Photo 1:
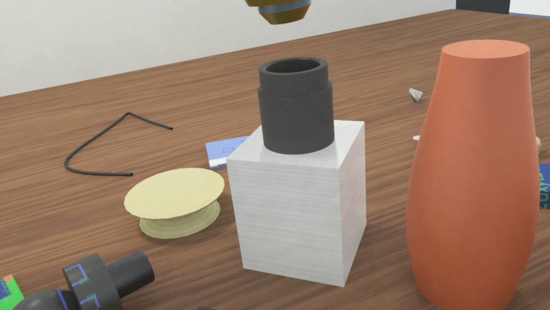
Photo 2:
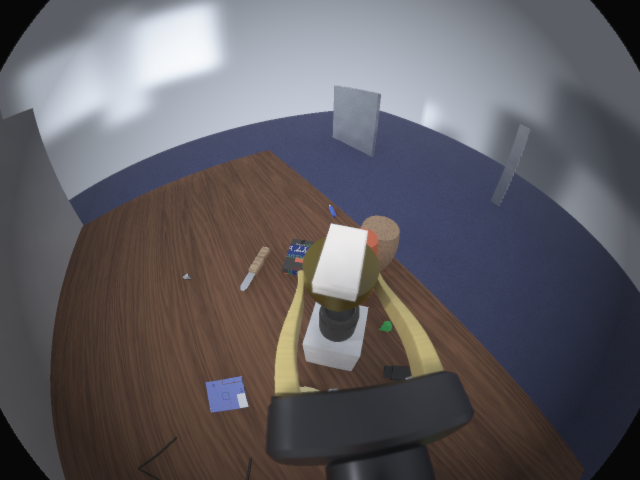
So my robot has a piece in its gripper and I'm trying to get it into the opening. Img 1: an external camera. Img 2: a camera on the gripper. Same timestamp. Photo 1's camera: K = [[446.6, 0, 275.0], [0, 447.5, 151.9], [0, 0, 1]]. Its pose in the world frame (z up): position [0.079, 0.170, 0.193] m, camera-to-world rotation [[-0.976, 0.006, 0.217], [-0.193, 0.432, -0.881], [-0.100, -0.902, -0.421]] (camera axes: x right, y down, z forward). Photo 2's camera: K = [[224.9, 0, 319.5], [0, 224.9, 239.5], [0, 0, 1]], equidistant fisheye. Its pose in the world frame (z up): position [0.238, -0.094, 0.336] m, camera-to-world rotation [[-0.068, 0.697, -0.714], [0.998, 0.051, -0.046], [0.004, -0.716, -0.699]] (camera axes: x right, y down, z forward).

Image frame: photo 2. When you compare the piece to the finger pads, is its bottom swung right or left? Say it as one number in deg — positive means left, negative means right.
-1

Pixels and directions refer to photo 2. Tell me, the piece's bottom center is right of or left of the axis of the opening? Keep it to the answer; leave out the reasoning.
Left

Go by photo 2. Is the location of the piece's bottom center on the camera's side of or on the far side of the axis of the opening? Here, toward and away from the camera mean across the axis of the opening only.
Camera's side

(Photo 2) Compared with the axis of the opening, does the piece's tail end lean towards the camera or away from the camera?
Towards

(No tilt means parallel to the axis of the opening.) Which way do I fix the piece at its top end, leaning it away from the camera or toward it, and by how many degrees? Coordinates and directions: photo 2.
Away from the camera, 5°
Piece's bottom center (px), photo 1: (287, 20)
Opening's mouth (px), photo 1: (292, 64)
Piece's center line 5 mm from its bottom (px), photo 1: (285, 11)
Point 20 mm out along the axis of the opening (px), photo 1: (289, 29)
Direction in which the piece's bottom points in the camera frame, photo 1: [0.18, 0.89, 0.41]
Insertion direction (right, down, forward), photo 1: [0.10, 0.90, 0.42]
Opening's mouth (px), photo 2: (340, 307)
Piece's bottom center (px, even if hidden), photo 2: (336, 296)
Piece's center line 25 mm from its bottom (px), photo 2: (338, 283)
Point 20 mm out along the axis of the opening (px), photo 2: (342, 297)
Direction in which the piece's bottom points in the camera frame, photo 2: [-0.01, 0.65, 0.76]
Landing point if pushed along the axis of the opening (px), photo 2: (335, 308)
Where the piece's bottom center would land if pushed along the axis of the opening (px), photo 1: (290, 62)
